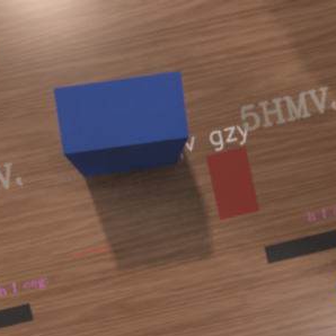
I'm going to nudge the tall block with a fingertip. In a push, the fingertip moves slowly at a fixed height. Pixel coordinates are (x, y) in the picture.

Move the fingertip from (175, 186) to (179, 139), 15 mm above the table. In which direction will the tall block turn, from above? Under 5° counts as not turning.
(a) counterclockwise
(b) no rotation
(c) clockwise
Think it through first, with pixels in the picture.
In the picture, it goes mostly up.
The center of mass is at (124, 132). Projected to the push's height, it's at (126, 141).
The push's line passes right of the center of mass.
Pushing up, right of the center of mass, turns it counterclockwise.
Answer: a
